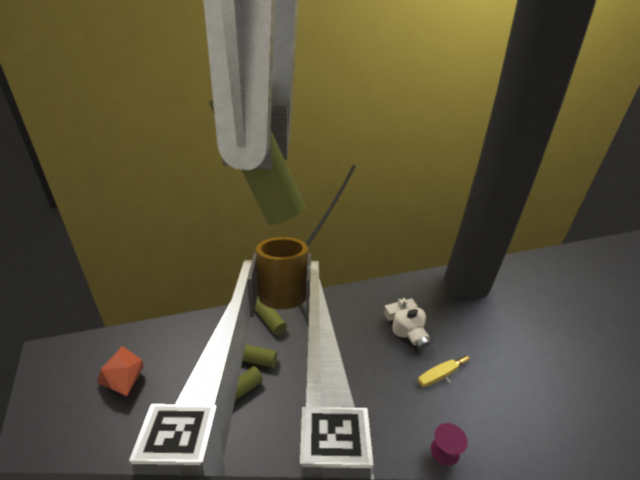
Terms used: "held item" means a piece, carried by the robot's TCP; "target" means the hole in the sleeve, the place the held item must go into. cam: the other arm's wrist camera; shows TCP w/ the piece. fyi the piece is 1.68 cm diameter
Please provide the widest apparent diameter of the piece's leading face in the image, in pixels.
42 px
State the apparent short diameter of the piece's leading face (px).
9 px
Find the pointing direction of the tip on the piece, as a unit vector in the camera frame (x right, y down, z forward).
[0.40, 0.87, 0.28]
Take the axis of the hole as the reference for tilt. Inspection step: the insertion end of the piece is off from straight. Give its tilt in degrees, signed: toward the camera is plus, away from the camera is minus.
8°
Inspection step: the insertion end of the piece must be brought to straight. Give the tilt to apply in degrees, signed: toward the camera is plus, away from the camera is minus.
-8°
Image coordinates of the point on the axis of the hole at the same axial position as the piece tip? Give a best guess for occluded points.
[281, 211]
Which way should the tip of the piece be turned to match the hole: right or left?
Left
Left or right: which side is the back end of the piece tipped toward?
Left
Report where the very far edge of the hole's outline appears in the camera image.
[281, 239]
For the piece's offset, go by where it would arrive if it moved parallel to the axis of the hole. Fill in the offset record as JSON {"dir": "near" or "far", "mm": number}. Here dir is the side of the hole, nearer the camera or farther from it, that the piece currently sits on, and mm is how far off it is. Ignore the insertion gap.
{"dir": "near", "mm": 3.8}
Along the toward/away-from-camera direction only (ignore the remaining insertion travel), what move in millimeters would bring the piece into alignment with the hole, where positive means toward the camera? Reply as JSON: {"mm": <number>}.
{"mm": -3.8}
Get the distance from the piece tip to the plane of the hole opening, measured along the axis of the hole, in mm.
16.3 mm
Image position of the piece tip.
[286, 215]
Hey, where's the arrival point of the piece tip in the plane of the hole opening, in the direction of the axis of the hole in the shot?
[287, 251]
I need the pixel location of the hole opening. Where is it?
[281, 247]
